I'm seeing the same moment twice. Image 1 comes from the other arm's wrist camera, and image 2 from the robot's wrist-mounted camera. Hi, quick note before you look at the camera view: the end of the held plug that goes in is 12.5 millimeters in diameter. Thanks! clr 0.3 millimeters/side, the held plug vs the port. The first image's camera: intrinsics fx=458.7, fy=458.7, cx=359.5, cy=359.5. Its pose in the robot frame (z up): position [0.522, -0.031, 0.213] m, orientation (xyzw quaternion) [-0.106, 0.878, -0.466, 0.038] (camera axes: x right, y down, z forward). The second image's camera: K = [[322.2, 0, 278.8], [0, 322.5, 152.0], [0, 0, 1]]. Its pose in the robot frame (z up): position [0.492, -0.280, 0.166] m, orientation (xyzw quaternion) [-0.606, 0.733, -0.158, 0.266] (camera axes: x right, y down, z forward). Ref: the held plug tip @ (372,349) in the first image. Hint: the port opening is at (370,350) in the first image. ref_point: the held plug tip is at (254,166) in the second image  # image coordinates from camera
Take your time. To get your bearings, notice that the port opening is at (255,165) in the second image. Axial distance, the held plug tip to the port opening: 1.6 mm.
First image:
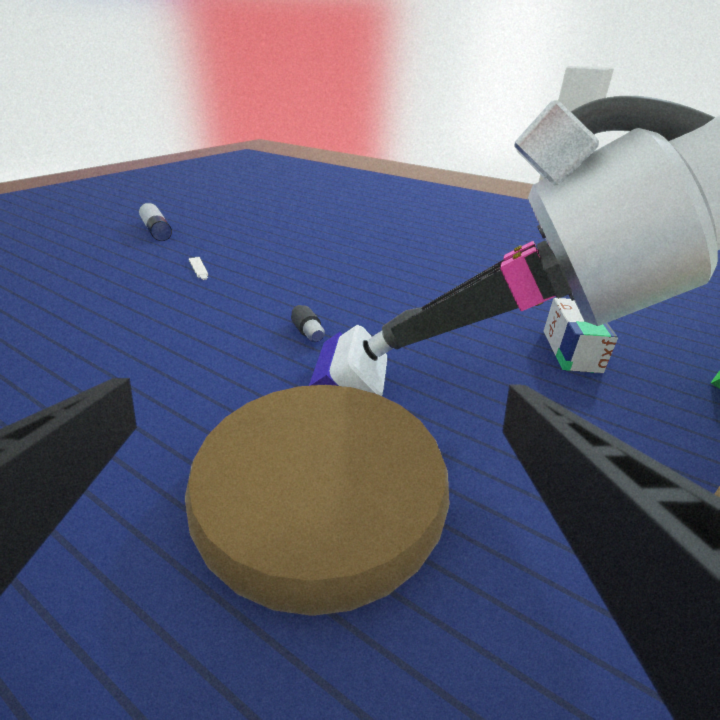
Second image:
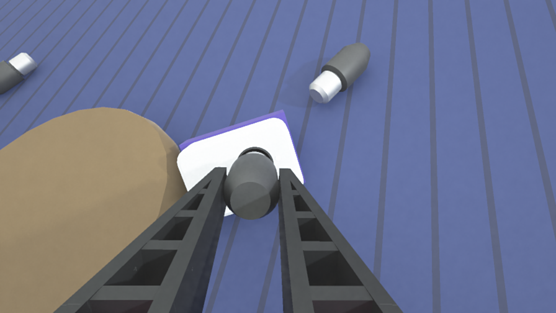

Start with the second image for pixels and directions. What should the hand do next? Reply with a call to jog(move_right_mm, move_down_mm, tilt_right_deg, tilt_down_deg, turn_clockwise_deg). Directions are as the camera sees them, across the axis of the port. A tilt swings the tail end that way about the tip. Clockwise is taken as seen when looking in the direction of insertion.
jog(0.1, -0.2, -1, 0, 0)
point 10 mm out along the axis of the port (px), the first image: (383,341)
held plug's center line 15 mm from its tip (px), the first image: (392,336)
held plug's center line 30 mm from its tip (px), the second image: (251,191)
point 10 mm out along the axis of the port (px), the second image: (254,171)
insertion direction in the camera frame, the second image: [-0.03, -0.21, 0.98]
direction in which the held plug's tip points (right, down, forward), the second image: [-0.05, -0.20, 0.98]
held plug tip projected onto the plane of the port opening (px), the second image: (254,165)
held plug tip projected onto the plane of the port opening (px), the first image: (370,350)

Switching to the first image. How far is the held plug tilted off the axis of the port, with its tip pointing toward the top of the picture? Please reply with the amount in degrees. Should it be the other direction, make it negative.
0
